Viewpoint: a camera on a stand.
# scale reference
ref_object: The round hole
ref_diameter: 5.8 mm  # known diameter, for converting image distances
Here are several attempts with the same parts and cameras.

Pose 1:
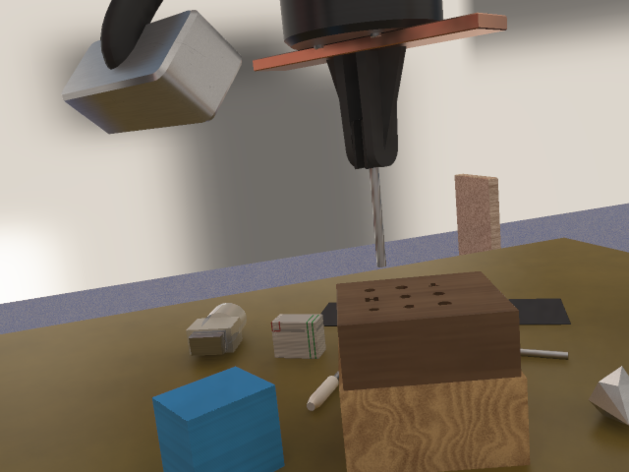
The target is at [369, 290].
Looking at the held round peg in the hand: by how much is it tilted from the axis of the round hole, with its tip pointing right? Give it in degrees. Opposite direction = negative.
0
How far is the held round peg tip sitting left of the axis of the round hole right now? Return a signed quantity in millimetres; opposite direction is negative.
-7.0
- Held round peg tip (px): [381, 266]
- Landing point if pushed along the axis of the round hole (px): [383, 292]
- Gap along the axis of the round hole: 13.9 mm

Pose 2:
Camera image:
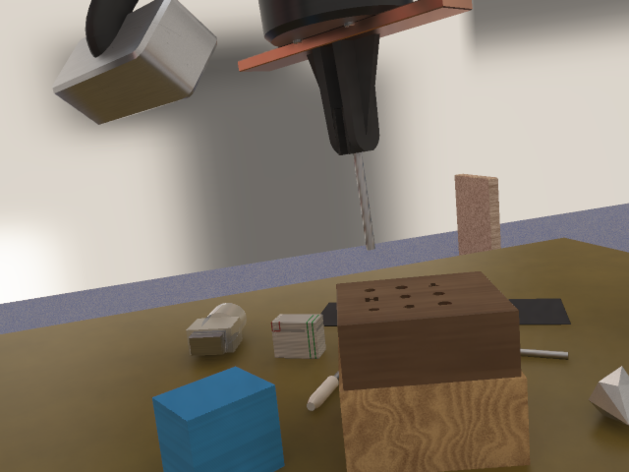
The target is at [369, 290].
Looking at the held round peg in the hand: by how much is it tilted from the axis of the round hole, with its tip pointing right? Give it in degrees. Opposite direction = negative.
3
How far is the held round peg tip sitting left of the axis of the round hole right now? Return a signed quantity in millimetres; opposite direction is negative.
-2.4
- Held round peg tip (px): [371, 249]
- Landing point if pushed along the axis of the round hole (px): [374, 288]
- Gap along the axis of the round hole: 20.8 mm
